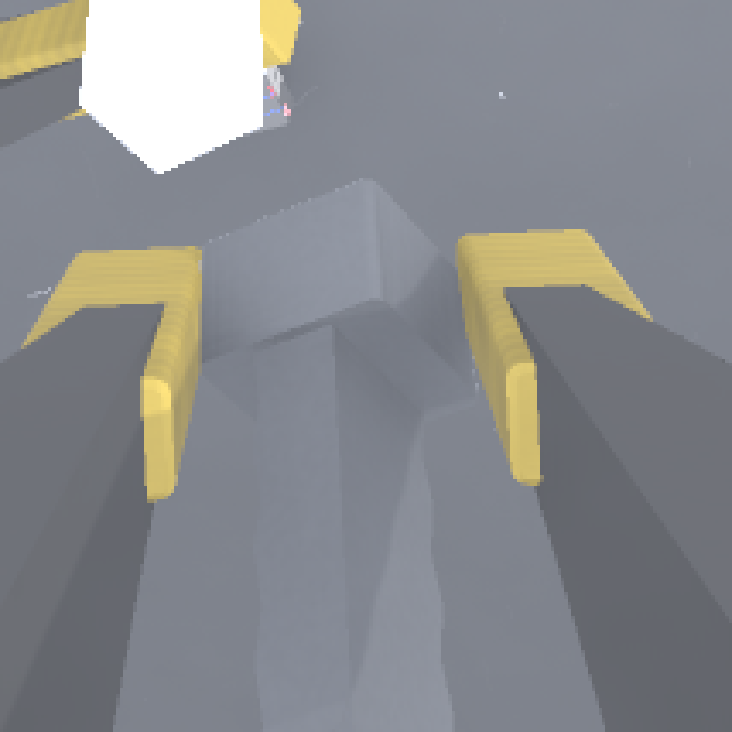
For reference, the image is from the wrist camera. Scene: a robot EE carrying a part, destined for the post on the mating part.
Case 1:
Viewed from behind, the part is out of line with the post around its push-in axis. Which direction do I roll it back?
Counterclockwise
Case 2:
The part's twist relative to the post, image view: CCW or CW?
CW
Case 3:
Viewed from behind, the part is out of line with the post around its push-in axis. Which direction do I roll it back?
Counterclockwise
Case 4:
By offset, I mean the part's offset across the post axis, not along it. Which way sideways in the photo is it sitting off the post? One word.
right
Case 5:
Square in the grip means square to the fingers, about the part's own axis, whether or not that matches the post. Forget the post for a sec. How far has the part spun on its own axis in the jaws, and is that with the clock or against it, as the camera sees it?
29 degrees against the clock
